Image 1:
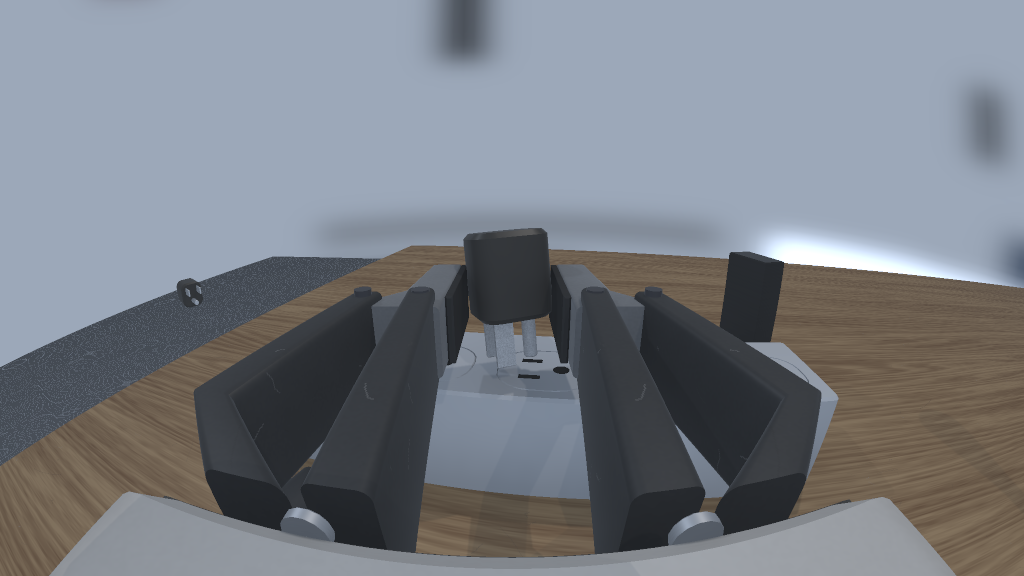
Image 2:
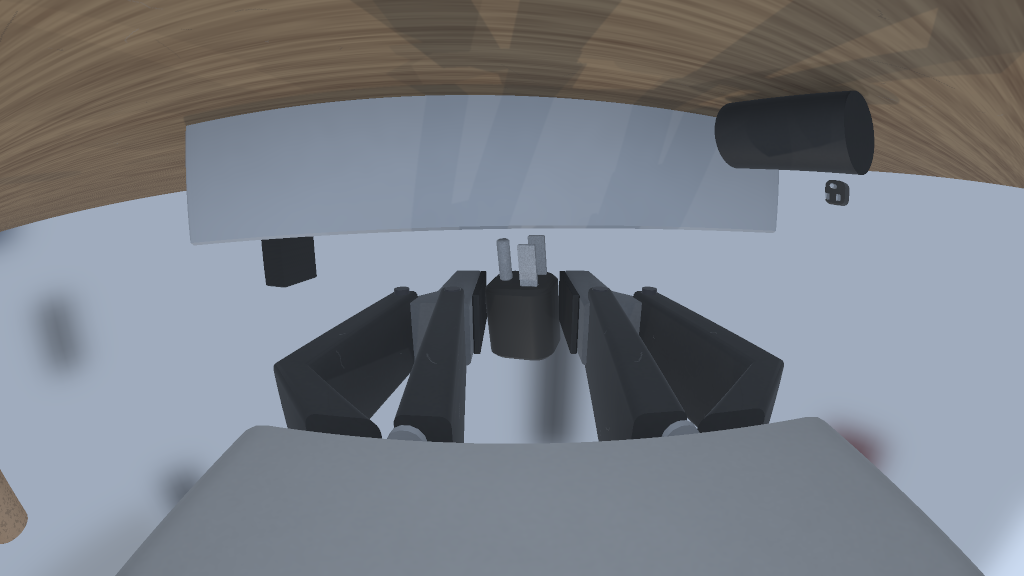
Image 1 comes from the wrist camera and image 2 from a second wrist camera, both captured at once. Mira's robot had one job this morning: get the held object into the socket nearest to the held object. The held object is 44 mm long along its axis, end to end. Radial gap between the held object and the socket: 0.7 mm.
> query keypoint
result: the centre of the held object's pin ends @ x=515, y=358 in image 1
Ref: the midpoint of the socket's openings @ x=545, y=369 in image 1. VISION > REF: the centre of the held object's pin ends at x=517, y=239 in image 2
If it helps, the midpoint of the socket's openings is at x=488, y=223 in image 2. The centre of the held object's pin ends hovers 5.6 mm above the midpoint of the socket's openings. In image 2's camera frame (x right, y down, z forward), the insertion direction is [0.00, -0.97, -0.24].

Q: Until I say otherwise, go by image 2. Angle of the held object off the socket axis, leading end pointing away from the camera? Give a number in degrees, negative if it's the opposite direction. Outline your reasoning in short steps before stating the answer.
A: Leading end at x=517, y=239
30 mm back along its center line: x=523, y=314
If it were straight, that would be at x=517, y=318
The difference has a component of 2.7 px further from the camera
At about 0.81 px/mm, that's 2.7 / 0.81 = 3.3 mm
Its back end leans asin(3.3 / 30) = 6° that way, so its leading end points nearer to the camera
Final answer: -6
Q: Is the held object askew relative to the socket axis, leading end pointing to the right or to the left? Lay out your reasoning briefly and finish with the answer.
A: Leading end at x=517, y=239
30 mm back along its center line: x=523, y=314
If it were straight, that would be at x=517, y=318
The difference has a component of 6.8 px to the right
At about 2.6 px/mm, that's 6.8 / 2.6 = 2.6 mm
Its back end leans asin(2.6 / 30) = 5° that way, so its leading end points to the left
Final answer: Left
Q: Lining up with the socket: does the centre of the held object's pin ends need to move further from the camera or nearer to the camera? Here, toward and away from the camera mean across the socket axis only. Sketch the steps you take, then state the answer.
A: Image 2: leading end at x=517, y=239, socket at x=488, y=223
Image 1: leading end at x=515, y=358, socket at x=545, y=369
Let g be the gap along the axis, d the offset away from image 2's camera, and s the offset to the right in image 2
s ≈ 10.7 mm
In image 2 it looks 5.8 mm out along the axis: 1.0 g - 0.09 d = 5.8
In image 1 it looks 3.4 mm out along the axis: 0.89 g + 0.46 d - 0.03 s = 3.4
Solving: g = 5.6 mm, d = -2.7 mm
Final answer: Further
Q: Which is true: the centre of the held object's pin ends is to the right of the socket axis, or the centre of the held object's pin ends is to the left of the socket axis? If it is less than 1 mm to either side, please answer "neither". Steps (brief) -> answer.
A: Leading end at x=517, y=239, socket at x=488, y=223
Gap along the axis ≈ 5.6 mm
Pushed straight in, it lands at x=517, y=224
Its miss has a component of 29.5 px to the right
Scale that way ≈ 2.75 px/mm
Offset = 29.5 / 2.75 = 10.7 mm
Final answer: Right
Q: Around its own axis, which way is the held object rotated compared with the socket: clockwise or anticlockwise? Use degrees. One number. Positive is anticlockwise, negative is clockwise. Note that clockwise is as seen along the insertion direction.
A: 27
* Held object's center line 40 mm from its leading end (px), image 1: x=505, y=243
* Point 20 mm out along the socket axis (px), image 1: x=546, y=317
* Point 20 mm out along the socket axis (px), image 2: x=488, y=276
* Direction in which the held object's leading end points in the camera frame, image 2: [-0.08, -0.93, -0.35]
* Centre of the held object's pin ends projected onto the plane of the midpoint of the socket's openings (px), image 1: x=515, y=372
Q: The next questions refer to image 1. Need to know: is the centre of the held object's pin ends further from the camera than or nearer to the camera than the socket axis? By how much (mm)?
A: Nearer, 3.0 mm
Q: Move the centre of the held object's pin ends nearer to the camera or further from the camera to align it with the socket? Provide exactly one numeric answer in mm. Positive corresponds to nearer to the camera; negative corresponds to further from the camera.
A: -3.0
